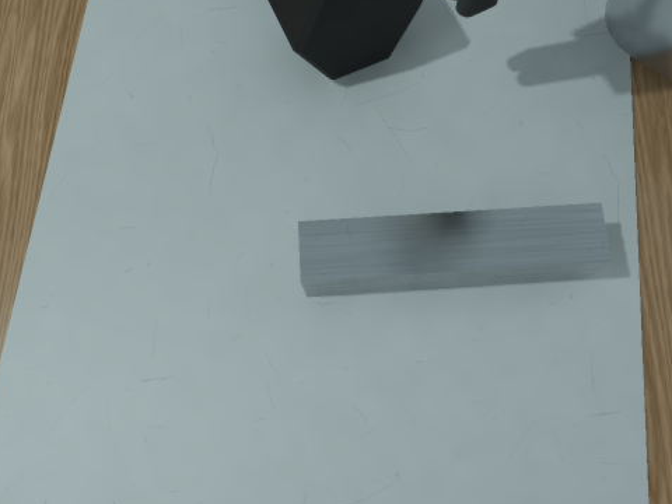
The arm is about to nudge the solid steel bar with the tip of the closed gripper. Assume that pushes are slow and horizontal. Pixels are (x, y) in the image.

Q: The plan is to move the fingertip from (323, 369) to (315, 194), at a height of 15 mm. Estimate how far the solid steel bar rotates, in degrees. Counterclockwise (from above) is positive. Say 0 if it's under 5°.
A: -34
